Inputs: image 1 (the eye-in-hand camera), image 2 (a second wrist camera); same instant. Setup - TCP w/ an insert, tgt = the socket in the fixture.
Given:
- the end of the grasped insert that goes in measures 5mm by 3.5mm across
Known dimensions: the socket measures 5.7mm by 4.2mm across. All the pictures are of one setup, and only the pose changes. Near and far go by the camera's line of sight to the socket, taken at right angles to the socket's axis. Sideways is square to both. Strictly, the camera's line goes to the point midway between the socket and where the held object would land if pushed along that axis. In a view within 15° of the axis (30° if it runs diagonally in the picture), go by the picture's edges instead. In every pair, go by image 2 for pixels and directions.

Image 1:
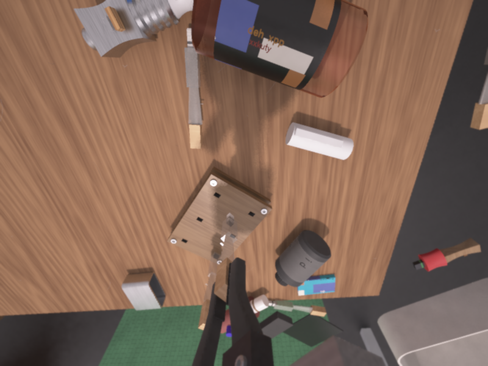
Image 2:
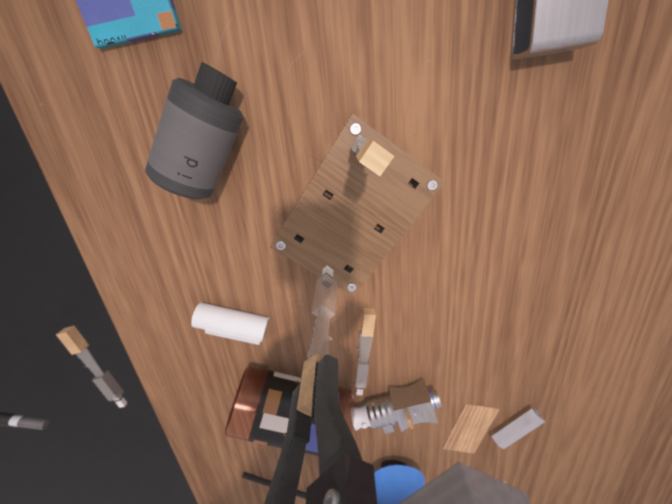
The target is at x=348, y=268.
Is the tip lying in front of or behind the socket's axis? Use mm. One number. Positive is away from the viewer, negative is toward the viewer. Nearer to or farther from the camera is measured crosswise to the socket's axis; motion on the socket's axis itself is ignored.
-9.1
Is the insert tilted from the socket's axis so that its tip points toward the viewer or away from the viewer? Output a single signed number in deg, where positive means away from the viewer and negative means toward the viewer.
-11

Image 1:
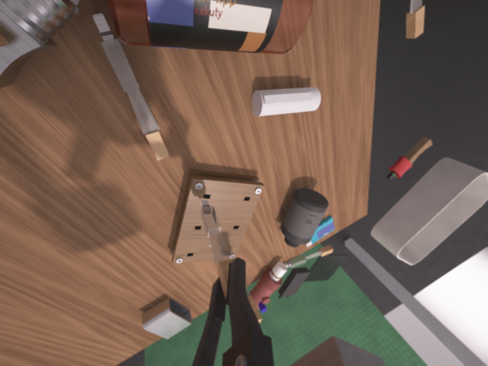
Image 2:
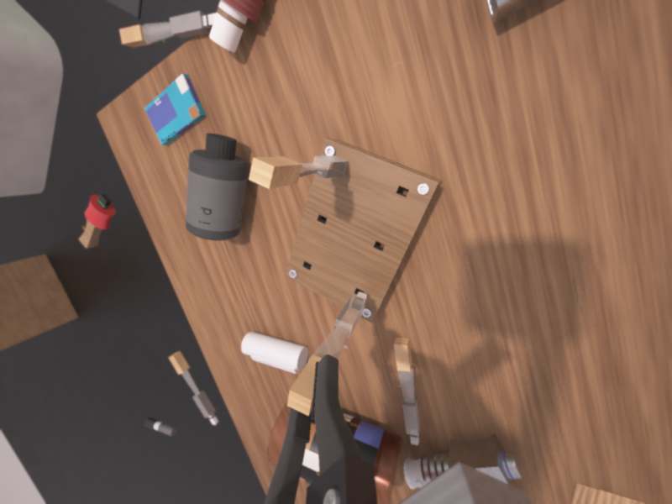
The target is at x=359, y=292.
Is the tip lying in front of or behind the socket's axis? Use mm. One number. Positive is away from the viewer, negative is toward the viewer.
-2.8
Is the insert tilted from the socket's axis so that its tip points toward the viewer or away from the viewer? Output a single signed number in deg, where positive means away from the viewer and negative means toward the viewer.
-1

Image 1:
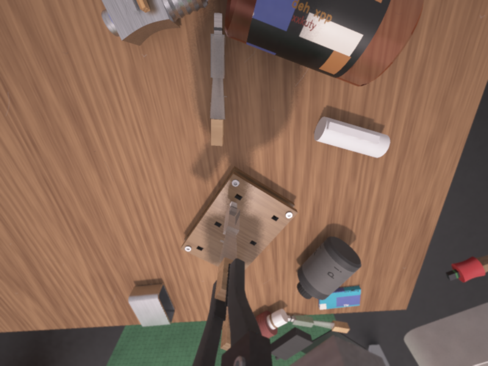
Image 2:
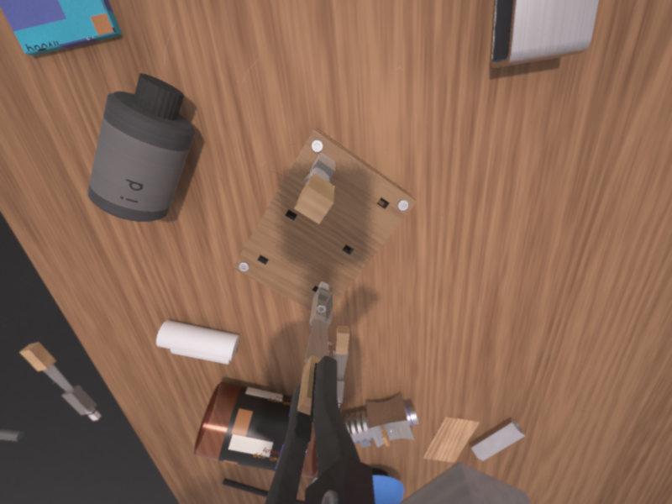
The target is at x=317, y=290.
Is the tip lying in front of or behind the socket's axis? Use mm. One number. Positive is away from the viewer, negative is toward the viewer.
-5.4
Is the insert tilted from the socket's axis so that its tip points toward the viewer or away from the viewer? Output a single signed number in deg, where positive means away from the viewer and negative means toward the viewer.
1

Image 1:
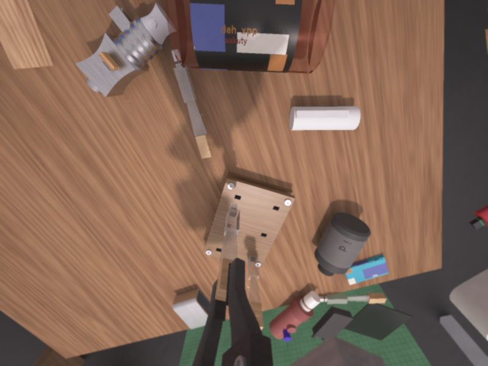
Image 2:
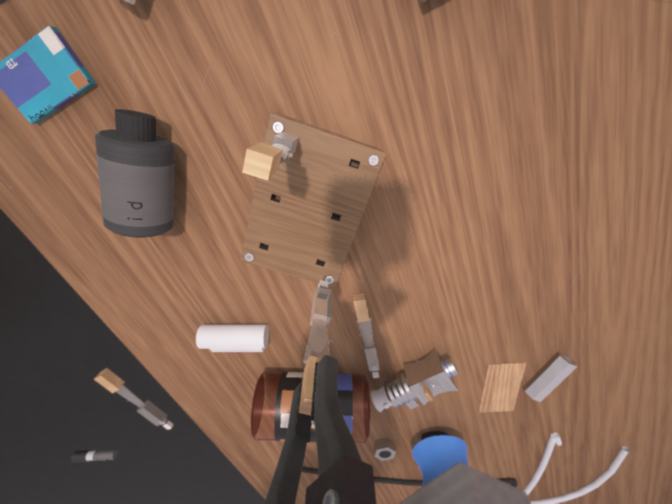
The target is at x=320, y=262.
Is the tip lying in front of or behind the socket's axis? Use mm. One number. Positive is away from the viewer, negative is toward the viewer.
3.2
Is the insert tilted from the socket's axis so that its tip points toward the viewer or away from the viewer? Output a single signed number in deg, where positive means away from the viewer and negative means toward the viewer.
0

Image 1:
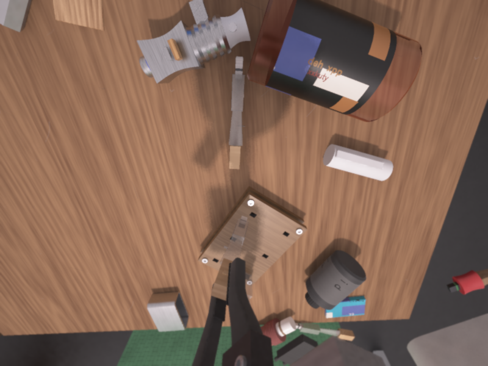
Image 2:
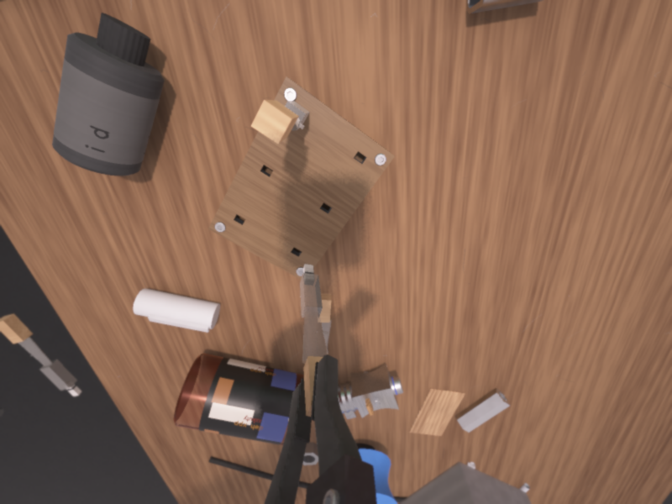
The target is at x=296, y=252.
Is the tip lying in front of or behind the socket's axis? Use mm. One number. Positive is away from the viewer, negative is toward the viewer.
2.2
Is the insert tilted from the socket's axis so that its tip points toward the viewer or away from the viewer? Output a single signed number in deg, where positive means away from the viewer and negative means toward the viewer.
-8
